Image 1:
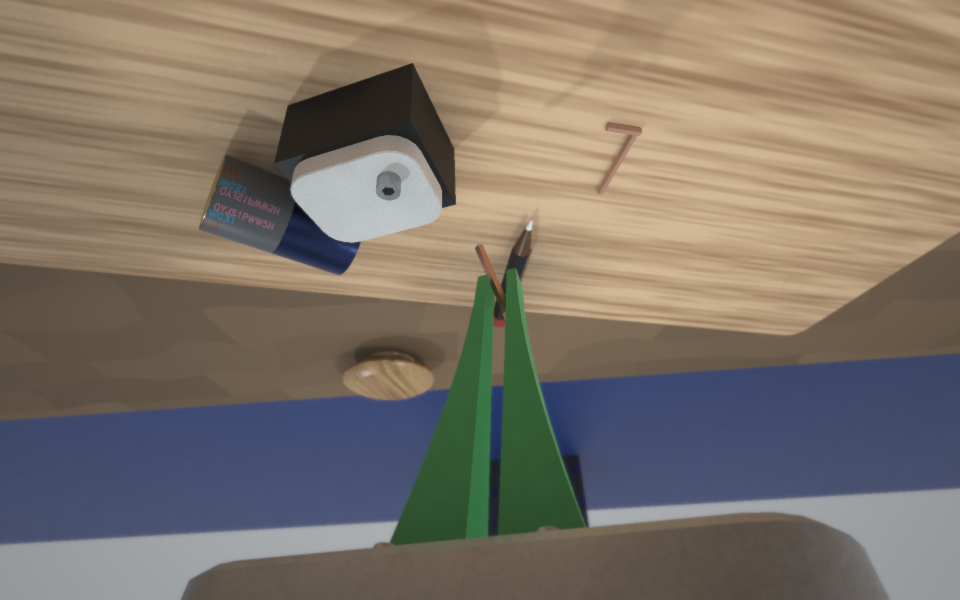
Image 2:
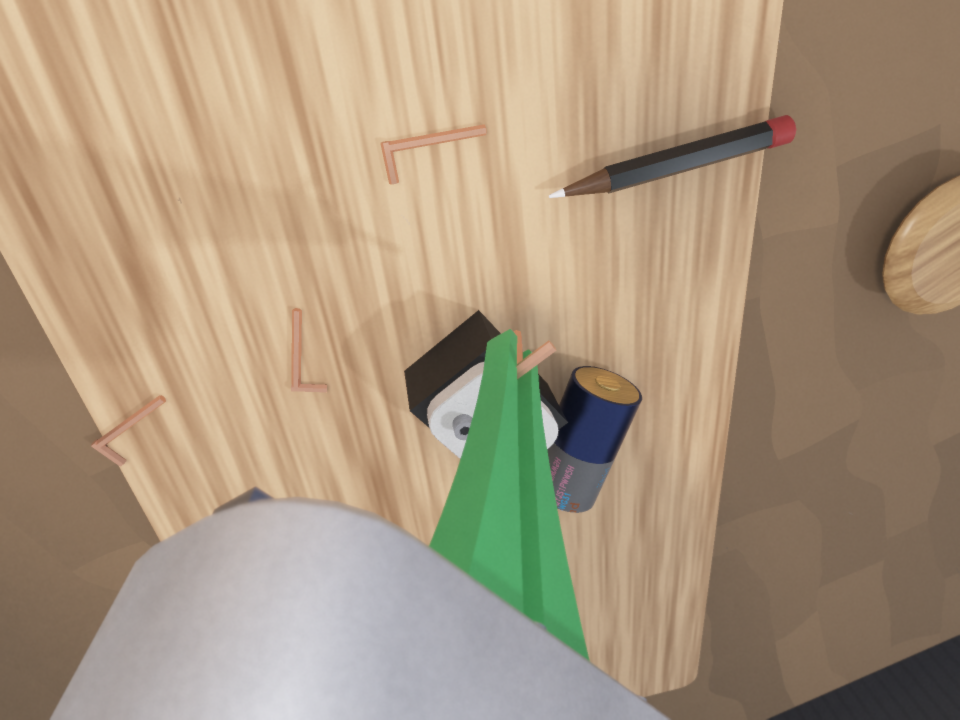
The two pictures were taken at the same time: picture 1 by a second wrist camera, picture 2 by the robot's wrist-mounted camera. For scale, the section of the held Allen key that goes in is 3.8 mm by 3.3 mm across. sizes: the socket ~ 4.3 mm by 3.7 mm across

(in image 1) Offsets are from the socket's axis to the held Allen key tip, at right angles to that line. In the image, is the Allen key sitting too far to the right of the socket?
Yes

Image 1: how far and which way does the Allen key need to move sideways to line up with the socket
33.0 mm left

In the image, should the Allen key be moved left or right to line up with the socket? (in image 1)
Left

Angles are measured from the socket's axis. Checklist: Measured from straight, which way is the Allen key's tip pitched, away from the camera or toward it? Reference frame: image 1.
The tip is pitched 9.3° away from the camera.

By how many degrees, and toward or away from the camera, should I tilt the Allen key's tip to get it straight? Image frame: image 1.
9.3 degrees, toward the camera.

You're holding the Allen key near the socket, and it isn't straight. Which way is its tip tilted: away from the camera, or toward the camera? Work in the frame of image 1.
away

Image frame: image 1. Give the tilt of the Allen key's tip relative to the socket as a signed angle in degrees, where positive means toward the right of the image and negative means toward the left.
-13.6°

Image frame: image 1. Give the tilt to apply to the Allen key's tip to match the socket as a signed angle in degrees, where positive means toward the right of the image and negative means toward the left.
+13.6°

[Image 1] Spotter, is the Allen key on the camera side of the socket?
No

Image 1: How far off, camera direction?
29.7 mm too far from the camera.
